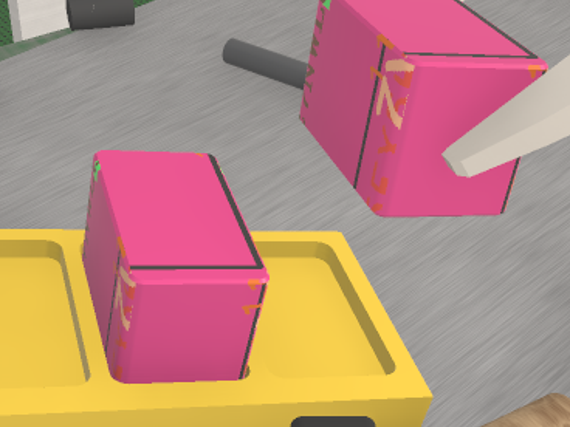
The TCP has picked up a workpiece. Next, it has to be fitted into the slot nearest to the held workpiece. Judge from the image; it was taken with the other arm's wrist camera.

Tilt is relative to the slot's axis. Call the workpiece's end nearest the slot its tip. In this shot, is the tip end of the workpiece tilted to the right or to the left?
It's tilted to the right.
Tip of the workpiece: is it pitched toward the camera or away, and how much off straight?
Toward, 4°
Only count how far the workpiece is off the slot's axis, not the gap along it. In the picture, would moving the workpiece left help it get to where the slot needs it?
Yes
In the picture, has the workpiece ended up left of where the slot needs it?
No
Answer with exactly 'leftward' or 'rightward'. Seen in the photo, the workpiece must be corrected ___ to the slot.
leftward
